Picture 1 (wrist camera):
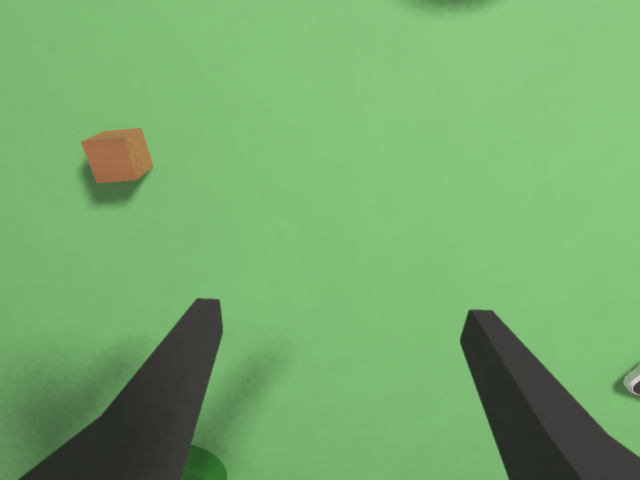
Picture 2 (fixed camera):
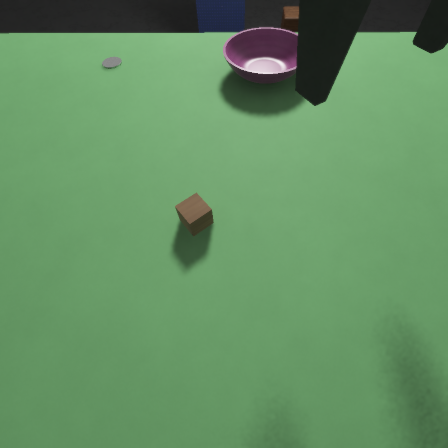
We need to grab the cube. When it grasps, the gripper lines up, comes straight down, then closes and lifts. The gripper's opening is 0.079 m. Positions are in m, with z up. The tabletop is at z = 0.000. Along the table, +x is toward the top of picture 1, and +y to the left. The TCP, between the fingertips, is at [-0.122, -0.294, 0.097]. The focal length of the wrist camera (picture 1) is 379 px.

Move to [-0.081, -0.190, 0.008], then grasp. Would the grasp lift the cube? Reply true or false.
true
